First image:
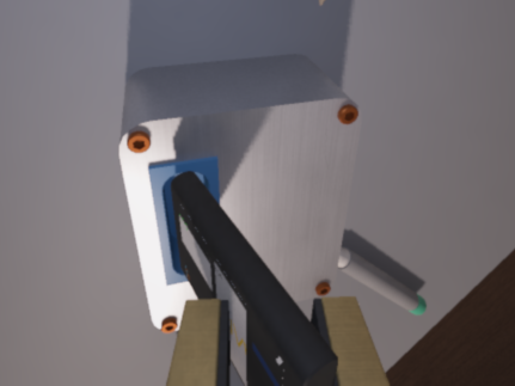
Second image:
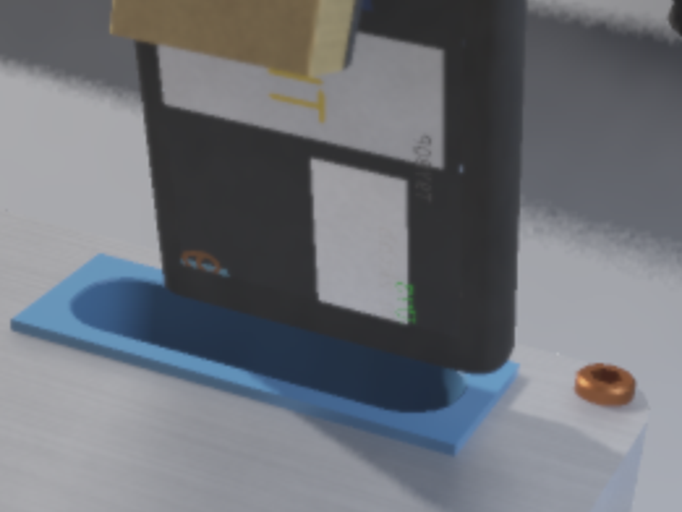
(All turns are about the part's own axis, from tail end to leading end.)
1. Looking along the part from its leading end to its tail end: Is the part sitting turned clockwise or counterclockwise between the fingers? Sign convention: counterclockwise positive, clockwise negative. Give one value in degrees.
0
